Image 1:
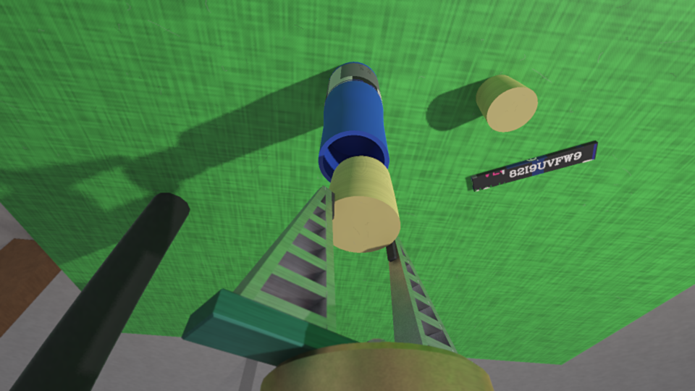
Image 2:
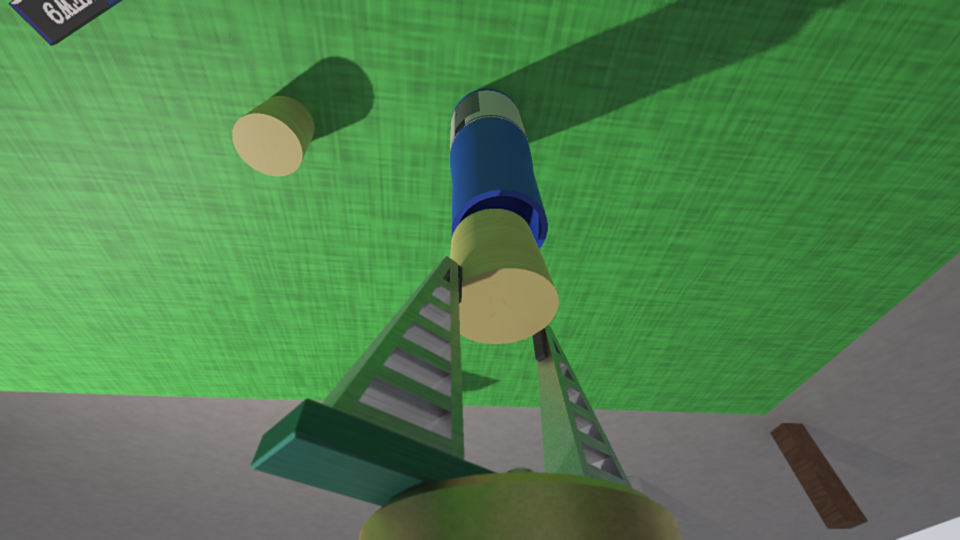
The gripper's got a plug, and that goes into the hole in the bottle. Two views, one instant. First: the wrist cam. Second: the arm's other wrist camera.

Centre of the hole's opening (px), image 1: (353, 162)
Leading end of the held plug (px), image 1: (361, 180)
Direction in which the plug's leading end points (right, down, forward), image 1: [0.07, -0.64, 0.76]
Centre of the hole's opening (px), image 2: (499, 232)
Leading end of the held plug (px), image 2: (491, 242)
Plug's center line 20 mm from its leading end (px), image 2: (497, 279)
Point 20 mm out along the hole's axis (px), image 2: (503, 264)
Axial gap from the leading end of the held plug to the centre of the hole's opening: 11.5 mm
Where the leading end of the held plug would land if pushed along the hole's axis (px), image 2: (490, 225)
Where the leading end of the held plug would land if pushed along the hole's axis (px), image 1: (360, 168)

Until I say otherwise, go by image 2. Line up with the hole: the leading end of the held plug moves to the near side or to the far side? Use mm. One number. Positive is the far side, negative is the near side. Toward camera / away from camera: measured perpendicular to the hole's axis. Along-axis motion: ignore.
4.2

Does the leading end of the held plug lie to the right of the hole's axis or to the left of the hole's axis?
Left

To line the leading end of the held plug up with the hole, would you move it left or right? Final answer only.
Right

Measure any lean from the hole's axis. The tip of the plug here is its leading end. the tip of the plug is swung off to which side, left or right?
left

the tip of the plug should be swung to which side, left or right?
right

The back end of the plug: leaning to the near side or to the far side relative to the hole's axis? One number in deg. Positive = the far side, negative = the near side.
1

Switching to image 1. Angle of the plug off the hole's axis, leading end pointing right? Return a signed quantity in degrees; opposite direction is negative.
2

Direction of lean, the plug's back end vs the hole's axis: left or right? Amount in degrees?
2 degrees left
